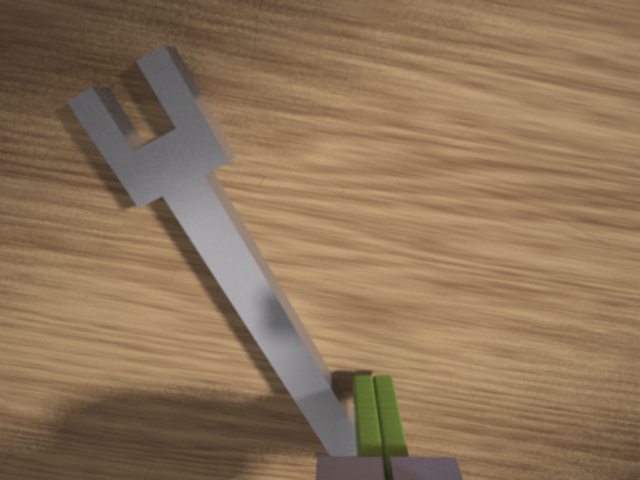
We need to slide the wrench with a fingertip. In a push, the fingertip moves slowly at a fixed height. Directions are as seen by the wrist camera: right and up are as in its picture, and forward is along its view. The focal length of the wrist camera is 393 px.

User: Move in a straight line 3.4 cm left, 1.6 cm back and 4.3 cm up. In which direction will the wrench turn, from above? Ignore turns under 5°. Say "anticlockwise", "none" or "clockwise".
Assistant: none
